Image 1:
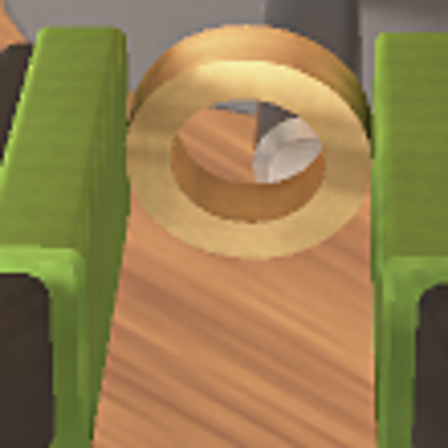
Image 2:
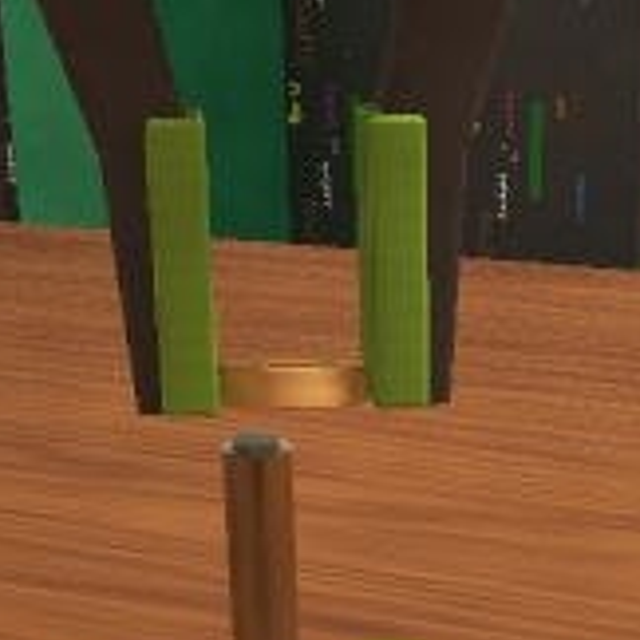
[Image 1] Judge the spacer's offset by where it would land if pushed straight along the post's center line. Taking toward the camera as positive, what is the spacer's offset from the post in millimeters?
6.7 mm

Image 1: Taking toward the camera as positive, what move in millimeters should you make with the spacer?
-6.7 mm

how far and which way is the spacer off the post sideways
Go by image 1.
4.1 mm left

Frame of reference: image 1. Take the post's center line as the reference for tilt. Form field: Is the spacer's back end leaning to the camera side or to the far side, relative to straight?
The back end leans 9° to the far side.

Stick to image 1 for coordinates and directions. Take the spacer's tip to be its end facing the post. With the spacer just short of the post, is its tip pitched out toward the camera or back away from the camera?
Out toward the camera
